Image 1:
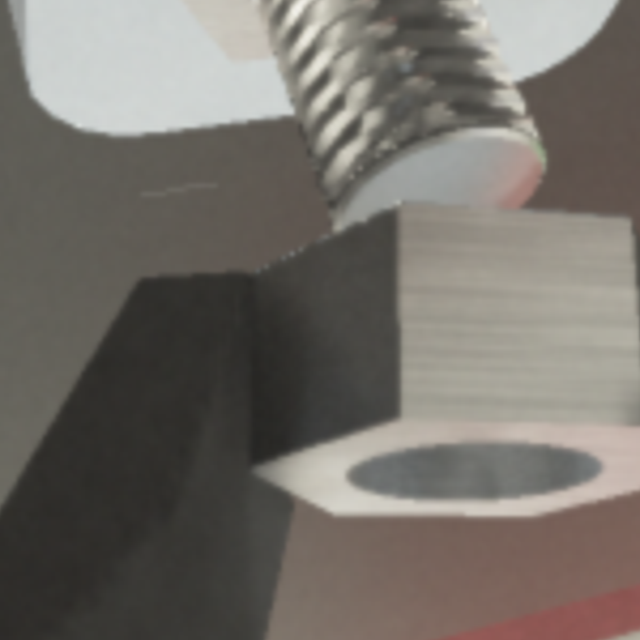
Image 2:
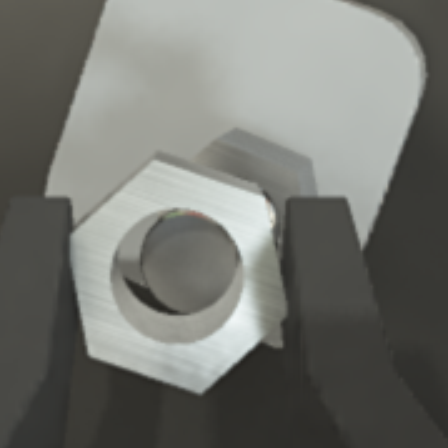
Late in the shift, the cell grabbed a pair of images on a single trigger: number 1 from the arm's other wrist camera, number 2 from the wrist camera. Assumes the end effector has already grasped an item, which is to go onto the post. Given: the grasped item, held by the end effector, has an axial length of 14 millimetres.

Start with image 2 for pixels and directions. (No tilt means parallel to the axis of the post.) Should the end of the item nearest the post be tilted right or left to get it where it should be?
right
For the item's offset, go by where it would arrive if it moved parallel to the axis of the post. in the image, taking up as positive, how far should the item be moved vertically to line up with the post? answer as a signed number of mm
-2.8 mm
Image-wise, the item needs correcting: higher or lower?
Lower
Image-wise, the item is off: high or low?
High
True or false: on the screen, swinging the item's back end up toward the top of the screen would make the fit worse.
True
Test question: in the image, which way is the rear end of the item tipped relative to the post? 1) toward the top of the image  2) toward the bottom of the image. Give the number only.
1
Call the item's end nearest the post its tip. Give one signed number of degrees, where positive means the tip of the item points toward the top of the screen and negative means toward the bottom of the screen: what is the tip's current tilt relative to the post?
-5
